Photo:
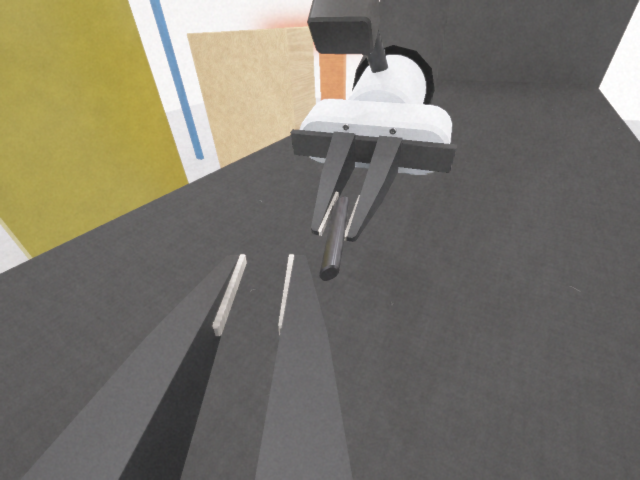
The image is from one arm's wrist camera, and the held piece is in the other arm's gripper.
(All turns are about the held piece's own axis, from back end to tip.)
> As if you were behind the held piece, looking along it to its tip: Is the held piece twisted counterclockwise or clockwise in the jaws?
counterclockwise
